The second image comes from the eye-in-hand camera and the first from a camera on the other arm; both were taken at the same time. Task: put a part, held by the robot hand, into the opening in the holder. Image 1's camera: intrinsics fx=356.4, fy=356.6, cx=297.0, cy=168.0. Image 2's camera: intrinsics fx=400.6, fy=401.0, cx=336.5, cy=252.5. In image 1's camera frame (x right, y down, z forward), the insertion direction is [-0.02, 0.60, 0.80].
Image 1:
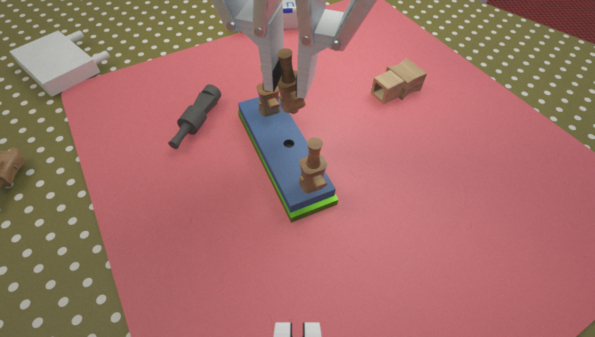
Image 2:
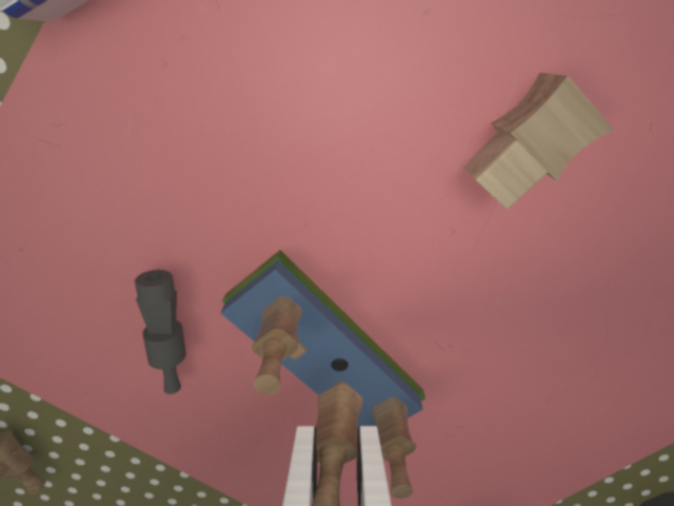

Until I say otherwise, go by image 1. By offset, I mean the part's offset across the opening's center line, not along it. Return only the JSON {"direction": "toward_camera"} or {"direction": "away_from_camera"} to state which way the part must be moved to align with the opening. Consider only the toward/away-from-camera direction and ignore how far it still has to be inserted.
{"direction": "toward_camera"}

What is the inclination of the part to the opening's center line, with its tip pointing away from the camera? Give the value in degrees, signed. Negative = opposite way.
0.9

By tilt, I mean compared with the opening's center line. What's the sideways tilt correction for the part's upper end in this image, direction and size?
Right, 7.0°
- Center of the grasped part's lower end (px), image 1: (293, 110)
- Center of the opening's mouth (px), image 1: (288, 143)
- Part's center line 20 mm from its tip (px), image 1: (290, 87)
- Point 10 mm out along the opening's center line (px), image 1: (288, 133)
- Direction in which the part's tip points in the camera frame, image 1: [0.11, 0.58, 0.81]
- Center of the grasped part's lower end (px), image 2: (341, 387)
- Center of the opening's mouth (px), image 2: (339, 365)
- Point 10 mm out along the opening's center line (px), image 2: (339, 381)
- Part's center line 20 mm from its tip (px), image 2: (335, 433)
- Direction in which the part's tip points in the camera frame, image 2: [0.11, -0.50, 0.86]
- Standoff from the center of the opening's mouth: 23 mm
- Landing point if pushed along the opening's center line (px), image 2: (341, 347)
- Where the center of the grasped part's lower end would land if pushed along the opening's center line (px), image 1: (293, 133)

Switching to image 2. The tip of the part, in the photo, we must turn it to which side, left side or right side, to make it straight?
left
